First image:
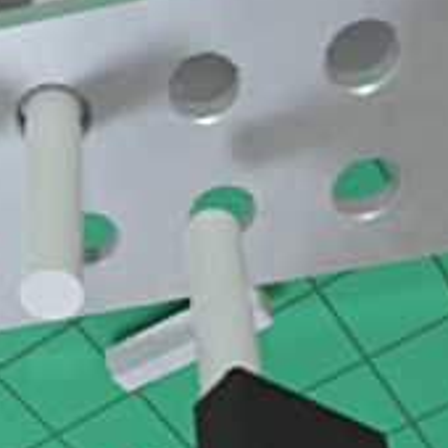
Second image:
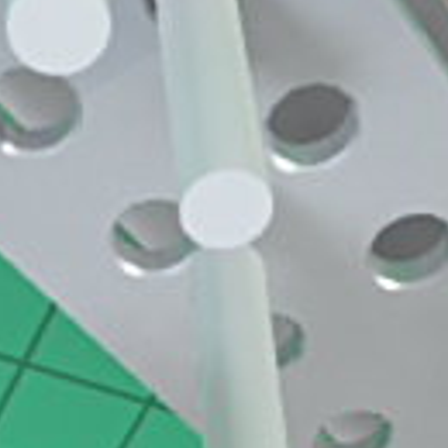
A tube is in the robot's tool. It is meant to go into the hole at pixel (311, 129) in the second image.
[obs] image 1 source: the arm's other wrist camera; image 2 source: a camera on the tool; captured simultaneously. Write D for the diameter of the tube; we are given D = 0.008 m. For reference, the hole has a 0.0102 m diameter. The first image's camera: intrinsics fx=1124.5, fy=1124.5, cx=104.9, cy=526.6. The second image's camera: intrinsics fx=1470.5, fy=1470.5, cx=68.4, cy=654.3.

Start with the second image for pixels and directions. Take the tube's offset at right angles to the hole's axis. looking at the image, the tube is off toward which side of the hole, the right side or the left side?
the left side
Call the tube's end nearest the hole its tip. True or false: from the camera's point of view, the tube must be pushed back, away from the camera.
False
